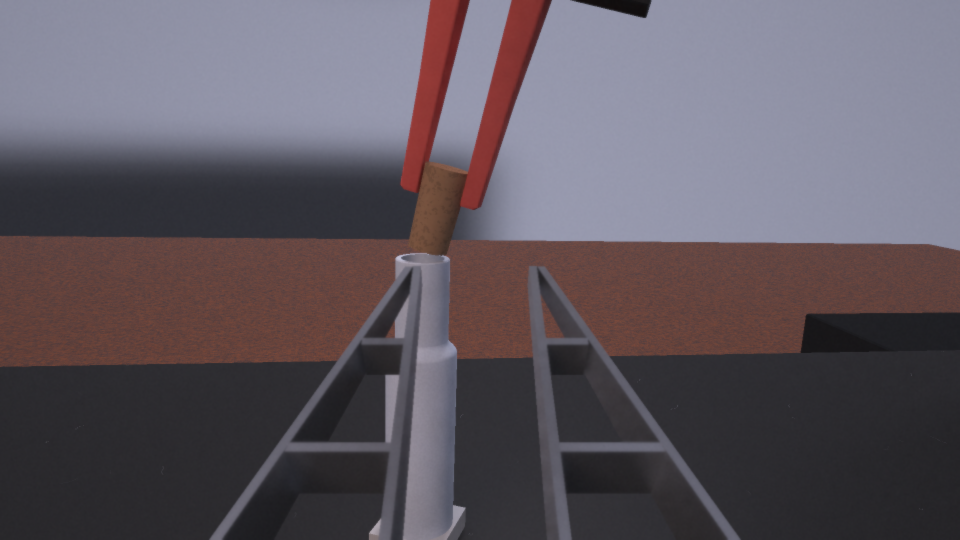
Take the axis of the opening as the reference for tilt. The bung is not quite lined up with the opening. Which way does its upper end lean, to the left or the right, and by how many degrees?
To the right, 13°

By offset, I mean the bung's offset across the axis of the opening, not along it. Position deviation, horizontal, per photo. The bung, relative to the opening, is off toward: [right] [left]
Right

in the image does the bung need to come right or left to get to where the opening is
left

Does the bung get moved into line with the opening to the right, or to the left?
left

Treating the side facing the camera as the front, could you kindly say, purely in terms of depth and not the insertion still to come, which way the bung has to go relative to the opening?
Toward the back

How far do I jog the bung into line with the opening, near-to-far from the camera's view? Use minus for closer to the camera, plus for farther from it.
+4.0 mm

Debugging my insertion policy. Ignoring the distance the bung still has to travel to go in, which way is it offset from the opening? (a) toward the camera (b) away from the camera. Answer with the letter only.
a

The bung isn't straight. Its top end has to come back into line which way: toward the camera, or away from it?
away

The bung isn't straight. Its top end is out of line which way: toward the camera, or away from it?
toward

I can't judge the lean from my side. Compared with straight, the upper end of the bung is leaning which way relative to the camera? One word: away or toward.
toward
